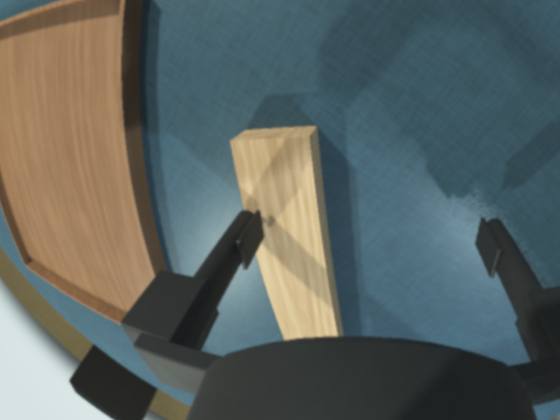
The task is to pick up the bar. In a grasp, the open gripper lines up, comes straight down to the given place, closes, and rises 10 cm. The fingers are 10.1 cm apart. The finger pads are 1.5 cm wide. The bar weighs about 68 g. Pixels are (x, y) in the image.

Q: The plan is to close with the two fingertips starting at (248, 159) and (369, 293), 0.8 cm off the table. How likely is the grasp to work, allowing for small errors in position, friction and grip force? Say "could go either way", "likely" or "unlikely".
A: unlikely
